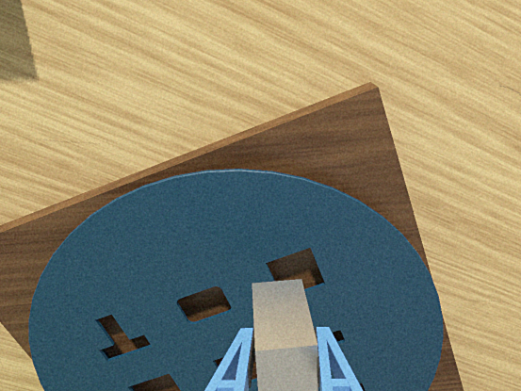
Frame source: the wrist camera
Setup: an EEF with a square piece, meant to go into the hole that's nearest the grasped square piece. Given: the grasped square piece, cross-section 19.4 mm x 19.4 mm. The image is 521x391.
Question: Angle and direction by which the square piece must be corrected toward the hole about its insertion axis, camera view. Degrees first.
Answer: 19° counterclockwise
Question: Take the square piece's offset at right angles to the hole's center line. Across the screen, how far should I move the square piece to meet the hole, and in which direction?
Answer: 9 mm to the right
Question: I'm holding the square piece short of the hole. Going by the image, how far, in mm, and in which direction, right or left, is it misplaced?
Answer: 9 mm, left
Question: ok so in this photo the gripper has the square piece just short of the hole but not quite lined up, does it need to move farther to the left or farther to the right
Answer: farther to the right
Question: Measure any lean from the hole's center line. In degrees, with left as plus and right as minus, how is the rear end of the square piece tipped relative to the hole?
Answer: -3°
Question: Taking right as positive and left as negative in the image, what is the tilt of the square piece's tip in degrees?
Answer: -3°
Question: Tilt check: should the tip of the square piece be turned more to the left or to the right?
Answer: right
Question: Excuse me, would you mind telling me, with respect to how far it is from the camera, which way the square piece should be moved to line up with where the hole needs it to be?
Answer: Farther from the camera
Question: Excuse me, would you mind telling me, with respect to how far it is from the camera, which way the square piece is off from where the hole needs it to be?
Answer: Too near the camera
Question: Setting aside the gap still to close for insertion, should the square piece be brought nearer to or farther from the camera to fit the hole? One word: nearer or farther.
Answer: farther
